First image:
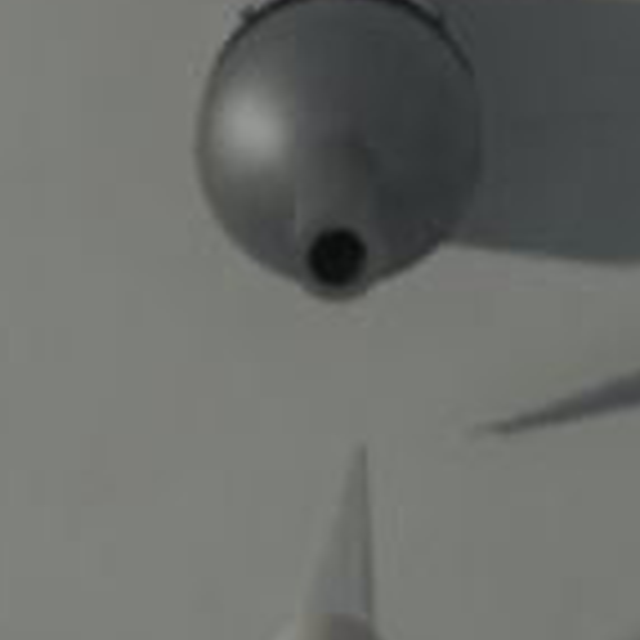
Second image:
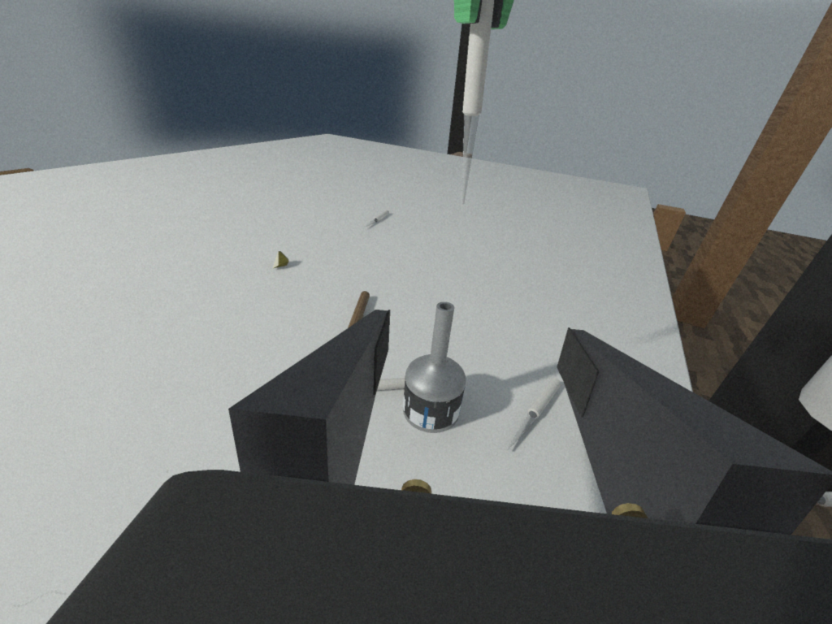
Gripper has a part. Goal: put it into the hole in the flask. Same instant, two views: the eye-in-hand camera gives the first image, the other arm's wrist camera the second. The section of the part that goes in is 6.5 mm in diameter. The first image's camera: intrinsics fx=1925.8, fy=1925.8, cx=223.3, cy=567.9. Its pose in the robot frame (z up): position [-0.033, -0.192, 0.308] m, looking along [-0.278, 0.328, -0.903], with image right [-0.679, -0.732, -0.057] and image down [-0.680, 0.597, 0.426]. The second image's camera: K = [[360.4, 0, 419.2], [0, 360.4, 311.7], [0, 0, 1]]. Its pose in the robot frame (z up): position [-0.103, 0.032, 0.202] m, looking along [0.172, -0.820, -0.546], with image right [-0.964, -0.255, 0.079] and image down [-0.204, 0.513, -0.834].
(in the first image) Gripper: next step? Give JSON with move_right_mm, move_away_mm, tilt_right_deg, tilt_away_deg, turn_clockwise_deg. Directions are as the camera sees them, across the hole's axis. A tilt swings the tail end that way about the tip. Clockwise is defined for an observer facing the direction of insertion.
{"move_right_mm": -2.1, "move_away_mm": 0.2, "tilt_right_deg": 3, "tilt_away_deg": 0, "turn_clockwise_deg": 0}

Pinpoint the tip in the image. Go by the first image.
[359, 448]

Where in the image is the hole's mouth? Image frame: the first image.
[337, 258]

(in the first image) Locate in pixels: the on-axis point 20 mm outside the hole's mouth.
[337, 310]

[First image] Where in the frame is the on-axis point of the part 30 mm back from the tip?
[339, 597]

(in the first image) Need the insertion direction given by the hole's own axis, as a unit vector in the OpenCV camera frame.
[0.06, -0.43, 0.90]

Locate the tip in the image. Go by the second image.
[462, 204]

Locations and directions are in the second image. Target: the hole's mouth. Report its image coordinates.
[445, 306]

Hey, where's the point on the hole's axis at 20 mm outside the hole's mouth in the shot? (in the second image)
[449, 276]

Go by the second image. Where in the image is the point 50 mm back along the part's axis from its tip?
[474, 87]

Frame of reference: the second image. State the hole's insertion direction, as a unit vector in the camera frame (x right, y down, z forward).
[-0.08, 0.83, 0.55]

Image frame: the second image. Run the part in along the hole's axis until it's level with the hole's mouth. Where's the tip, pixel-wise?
[448, 305]

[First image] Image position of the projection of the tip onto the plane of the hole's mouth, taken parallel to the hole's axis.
[356, 255]
